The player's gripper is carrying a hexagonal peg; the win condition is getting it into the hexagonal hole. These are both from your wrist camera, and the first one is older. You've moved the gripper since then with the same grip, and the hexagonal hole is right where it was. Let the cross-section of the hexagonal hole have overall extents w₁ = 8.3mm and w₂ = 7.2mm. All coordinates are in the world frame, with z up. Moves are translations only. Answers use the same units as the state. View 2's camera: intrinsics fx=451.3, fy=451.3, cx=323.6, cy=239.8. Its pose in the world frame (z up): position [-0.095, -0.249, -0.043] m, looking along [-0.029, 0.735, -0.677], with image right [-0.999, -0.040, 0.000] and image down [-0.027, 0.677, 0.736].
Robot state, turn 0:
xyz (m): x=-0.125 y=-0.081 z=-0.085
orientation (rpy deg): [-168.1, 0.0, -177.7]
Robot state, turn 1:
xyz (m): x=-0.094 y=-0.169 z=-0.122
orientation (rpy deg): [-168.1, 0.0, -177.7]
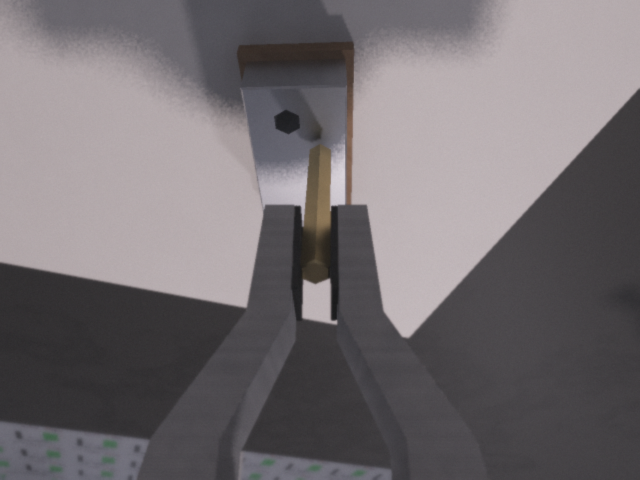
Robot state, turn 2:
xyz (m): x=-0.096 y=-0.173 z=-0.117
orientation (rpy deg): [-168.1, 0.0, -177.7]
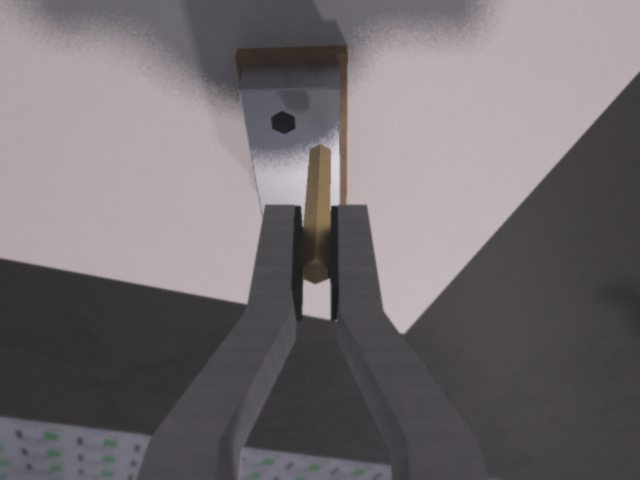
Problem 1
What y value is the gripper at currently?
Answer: -0.173
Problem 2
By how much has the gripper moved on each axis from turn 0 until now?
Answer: x=0.029 y=-0.092 z=-0.032
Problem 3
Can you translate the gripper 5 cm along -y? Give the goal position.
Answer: x=-0.096 y=-0.223 z=-0.117
